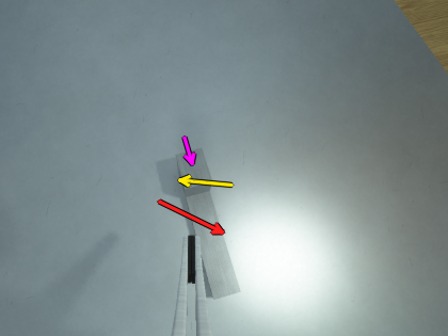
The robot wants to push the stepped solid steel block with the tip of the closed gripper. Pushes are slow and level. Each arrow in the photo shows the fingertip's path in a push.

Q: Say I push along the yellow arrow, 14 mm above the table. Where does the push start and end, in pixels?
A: From [231, 184] to [180, 180]

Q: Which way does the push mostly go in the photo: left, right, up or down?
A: left

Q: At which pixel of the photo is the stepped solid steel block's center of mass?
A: [201, 204]

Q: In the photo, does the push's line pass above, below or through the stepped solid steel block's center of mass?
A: Above it

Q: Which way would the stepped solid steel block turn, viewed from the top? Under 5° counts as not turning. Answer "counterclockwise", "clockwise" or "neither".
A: counterclockwise
